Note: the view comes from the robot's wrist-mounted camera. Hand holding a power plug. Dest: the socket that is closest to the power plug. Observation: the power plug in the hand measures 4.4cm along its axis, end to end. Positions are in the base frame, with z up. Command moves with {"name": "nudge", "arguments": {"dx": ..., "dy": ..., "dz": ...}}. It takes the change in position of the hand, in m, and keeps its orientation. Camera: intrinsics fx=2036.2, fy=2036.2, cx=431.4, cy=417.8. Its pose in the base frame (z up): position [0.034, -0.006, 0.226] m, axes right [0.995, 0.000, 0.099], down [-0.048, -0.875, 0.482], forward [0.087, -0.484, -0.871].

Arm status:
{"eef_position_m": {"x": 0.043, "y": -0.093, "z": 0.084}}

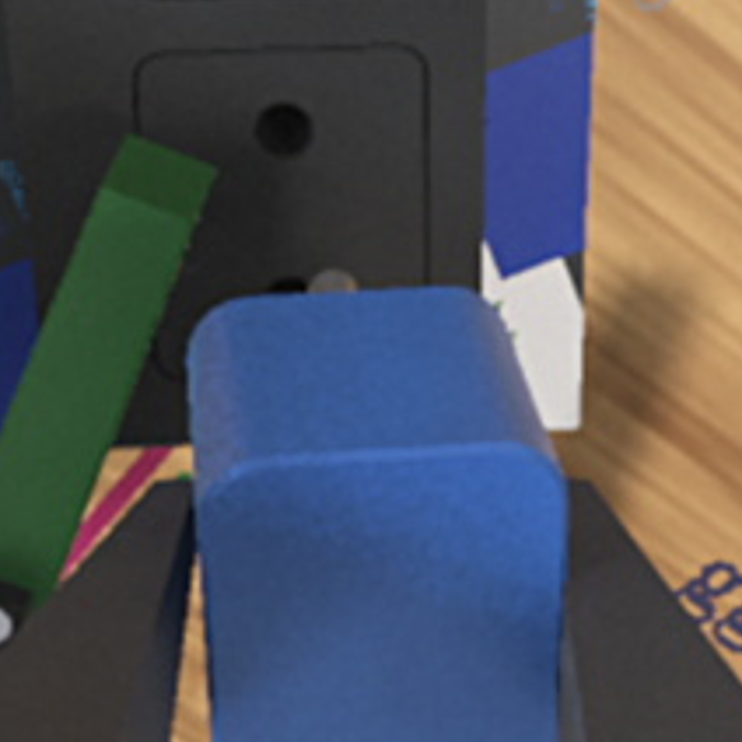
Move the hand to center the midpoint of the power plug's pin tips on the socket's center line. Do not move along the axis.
{"name": "nudge", "arguments": {"dx": -0.003, "dy": 0.005, "dz": 0.000}}
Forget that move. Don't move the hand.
{"name": "nudge", "arguments": {"dx": 0.000, "dy": 0.000, "dz": 0.000}}
